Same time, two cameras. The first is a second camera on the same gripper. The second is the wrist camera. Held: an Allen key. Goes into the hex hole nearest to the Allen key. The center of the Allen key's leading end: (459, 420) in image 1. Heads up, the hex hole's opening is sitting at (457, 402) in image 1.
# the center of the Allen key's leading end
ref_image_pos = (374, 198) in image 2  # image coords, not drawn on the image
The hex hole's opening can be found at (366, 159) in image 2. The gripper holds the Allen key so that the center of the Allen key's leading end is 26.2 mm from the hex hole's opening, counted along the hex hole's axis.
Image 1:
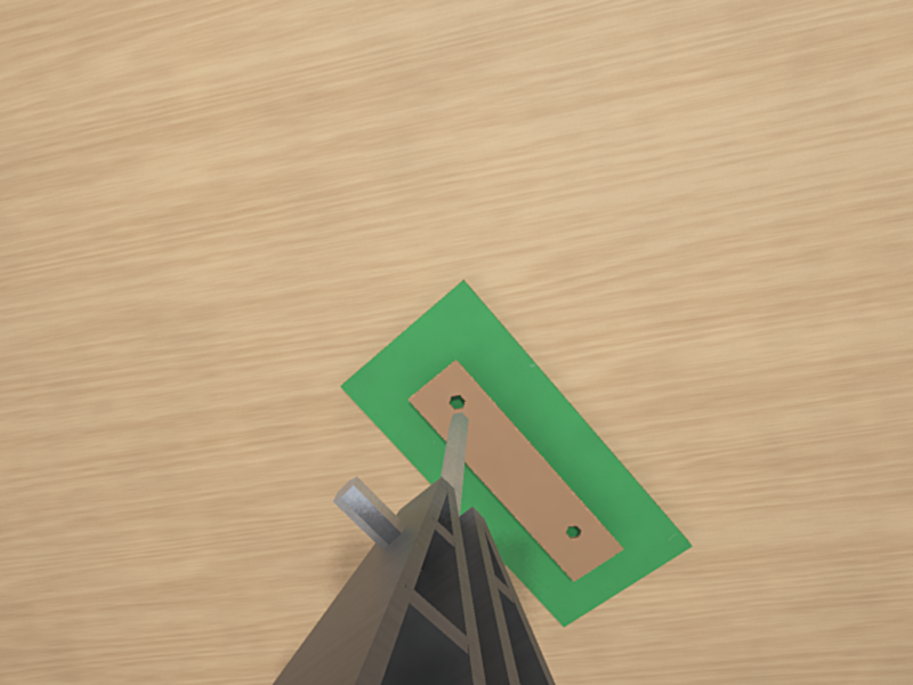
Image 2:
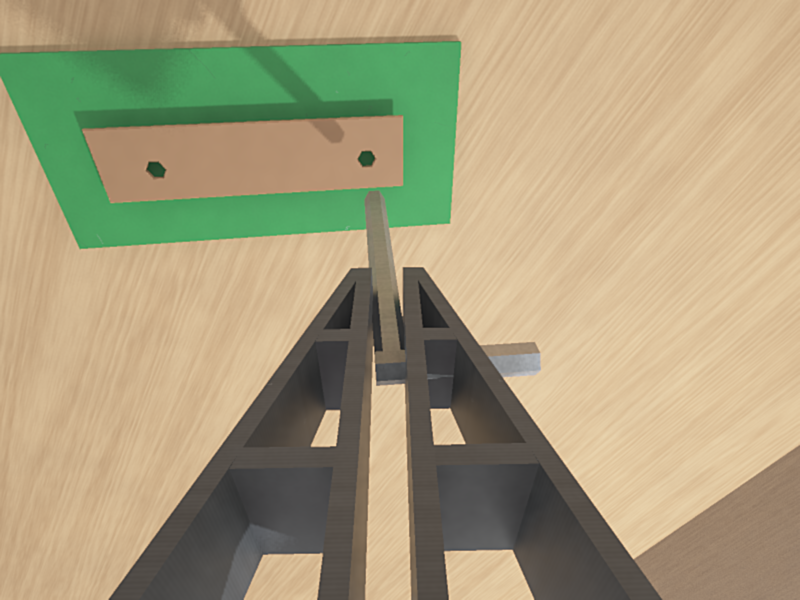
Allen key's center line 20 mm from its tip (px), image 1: (456, 445)
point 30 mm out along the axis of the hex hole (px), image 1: (449, 432)
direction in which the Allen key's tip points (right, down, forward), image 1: [0.06, -0.28, 0.96]
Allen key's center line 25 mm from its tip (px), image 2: (378, 232)
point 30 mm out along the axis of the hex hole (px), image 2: (374, 190)
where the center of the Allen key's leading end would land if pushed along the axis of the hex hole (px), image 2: (368, 170)
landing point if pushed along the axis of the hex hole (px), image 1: (465, 395)

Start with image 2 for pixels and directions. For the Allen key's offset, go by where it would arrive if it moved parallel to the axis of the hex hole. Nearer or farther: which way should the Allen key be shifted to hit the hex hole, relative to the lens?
Nearer

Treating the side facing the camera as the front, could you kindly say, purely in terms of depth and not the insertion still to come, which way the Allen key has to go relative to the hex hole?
Toward the front

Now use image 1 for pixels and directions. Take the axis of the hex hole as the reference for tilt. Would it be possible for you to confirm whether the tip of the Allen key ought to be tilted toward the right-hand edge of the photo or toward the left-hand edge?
It ought to be tilted toward the right-hand edge.
